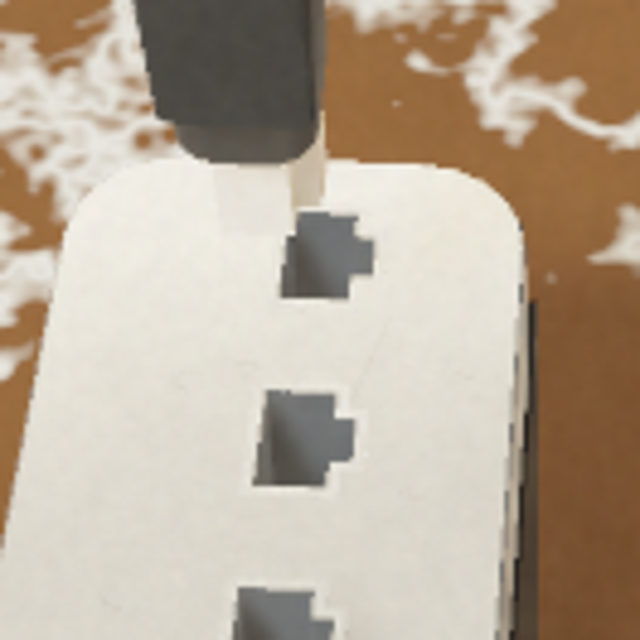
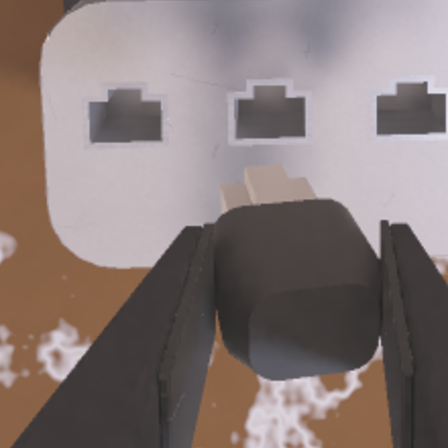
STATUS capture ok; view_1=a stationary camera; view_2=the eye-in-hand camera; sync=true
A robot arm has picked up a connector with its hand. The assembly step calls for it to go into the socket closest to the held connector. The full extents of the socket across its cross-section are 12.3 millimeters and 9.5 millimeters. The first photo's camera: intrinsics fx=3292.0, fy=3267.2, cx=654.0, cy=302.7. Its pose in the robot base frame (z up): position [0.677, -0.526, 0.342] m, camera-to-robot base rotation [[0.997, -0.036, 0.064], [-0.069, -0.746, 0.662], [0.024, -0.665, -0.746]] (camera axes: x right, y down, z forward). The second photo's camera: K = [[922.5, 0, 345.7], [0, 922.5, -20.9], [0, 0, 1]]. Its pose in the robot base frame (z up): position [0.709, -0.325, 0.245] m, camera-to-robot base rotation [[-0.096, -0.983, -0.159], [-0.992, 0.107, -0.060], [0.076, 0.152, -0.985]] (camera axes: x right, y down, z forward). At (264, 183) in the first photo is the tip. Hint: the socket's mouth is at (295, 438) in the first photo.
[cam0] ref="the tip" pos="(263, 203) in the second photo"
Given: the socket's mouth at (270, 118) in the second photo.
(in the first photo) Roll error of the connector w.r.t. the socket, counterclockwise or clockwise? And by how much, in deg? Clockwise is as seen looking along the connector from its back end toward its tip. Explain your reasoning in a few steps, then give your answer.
Across its tip, its midline runs from (216, 181) to (313, 185)
Matched to the socket, that would run from (216, 181) to (313, 185)
So it's rolled about 0°
=> 0°
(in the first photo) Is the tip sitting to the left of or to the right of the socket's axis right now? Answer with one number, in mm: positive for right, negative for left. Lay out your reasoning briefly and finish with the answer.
Tip at (264, 183), socket at (295, 438)
Gap along the axis ≈ 35.8 mm
Pushed straight in, it lands at (287, 432)
Its miss has a component of 7.2 px left
Scale that way ≈ 10.18 px/mm
Offset = 7.2 / 10.18 = 0.7 mm
=> -0.7
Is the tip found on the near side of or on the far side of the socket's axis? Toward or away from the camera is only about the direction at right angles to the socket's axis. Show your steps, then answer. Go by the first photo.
The first photo: tip at (264, 183), socket at (295, 438)
The second photo: tip at (263, 203), socket at (270, 118)
Let g be the gap along the axis, d the offset away from the first photo's camera, and s the offset to the right in the first photo
s ≈ -0.7 mm
In the first photo it looks 23.5 mm out along the axis: 0.64 g + 0.77 d = 23.5
In the second photo it looks -0.7 mm across the axis (right is positive): -0.98 d - 0.2 s = -0.7
Solving: g = 35.7 mm, d = 0.9 mm
=> Far side
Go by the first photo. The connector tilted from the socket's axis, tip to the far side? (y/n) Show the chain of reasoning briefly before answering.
Tip at (264, 183)
10 mm back along its center line: (256, 120)
If it were straight, that would be at (257, 106)
The difference has a component of 12.8 px to the near side
At about 7.93 px/mm, that's 12.8 / 7.93 = 1.6 mm
Its back end leans asin(1.6 / 10) = 9° that way, so its tip points to the far side
=> Yes
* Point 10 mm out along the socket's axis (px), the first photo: (289, 373)
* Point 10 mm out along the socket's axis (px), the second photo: (269, 136)
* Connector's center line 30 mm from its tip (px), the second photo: (306, 310)
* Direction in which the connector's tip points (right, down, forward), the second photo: [-0.24, -0.14, 0.96]
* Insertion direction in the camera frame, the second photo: [-0.08, -0.15, 0.99]
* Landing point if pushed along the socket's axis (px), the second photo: (265, 122)
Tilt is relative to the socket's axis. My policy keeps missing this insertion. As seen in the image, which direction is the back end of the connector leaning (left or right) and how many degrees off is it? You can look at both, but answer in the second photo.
Right, 9 degrees
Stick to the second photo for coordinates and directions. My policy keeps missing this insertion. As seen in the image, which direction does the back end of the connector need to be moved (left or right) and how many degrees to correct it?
Left, 9 degrees
